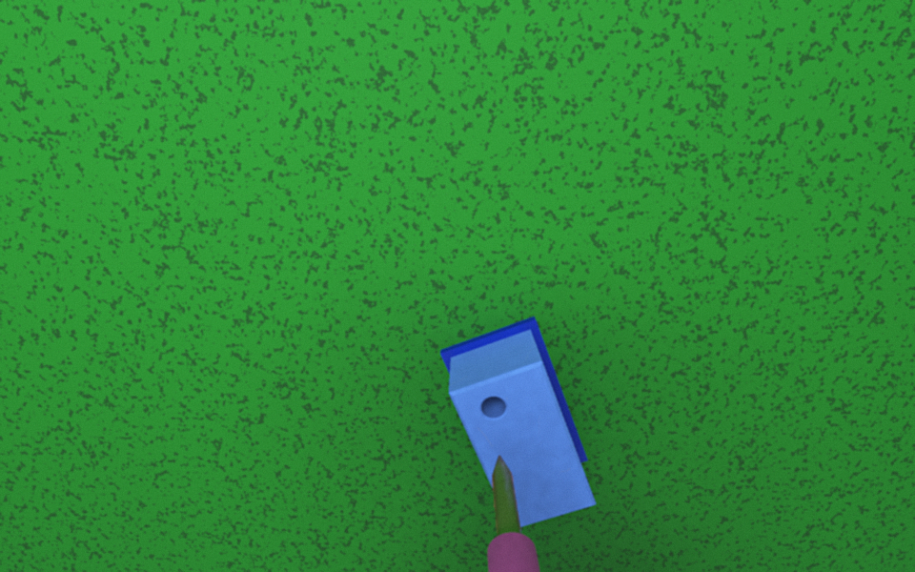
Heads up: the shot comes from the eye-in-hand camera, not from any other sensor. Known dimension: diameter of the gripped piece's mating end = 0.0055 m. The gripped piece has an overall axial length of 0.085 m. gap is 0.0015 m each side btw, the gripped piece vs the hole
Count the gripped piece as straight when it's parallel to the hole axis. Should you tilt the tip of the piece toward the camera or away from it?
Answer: toward
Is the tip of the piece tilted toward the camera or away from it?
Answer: away
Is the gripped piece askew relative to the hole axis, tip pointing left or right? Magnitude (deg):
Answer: 0°
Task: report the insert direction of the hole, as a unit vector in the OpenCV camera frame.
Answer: [0.01, -0.30, 0.95]
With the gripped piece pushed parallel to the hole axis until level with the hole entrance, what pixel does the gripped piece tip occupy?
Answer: (493, 406)
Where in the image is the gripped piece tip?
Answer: (499, 456)
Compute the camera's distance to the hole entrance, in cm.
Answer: 15.4 cm
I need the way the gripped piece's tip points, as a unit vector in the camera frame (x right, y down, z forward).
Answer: [0.01, -0.26, 0.96]
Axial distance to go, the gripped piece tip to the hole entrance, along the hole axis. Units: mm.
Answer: 25 mm
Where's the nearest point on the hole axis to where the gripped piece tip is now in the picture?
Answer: (499, 459)
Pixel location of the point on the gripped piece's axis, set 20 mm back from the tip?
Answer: (506, 509)
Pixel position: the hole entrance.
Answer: (493, 408)
